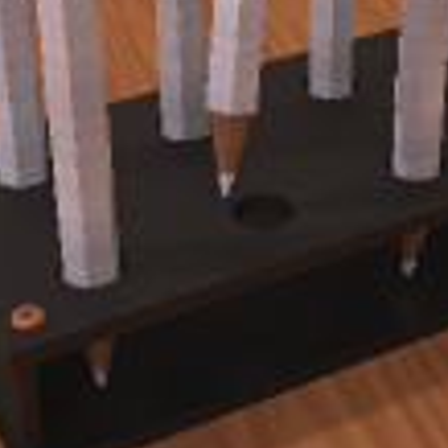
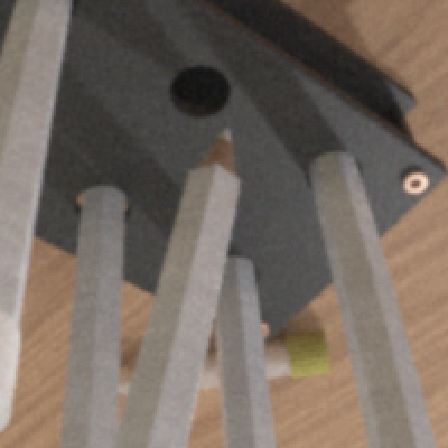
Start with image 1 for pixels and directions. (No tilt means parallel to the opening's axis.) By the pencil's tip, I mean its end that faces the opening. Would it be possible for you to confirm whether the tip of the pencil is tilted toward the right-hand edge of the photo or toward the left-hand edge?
It is tilted toward the left-hand edge.
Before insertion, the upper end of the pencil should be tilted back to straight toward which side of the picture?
Left
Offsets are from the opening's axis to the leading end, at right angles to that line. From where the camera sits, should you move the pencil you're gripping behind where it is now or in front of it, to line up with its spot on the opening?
Behind
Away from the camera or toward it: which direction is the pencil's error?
Toward the camera.
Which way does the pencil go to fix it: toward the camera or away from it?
Away from the camera, 1.7 mm.
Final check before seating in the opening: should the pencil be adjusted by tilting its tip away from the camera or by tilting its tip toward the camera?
It should be adjusted by tilting its tip 10.1° away from the camera.
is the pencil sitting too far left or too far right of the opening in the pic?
too far left
